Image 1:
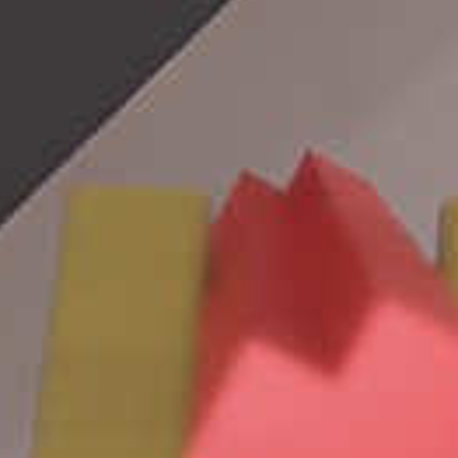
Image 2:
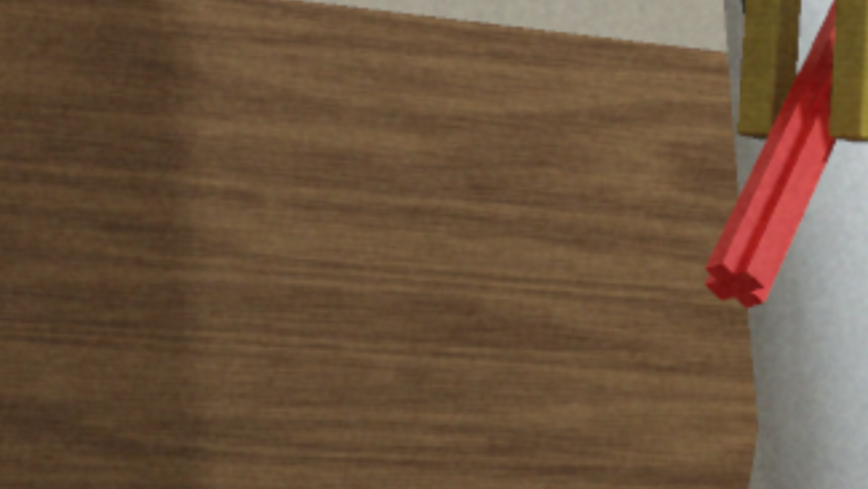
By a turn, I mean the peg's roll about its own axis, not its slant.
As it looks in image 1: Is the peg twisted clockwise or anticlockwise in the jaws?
Clockwise
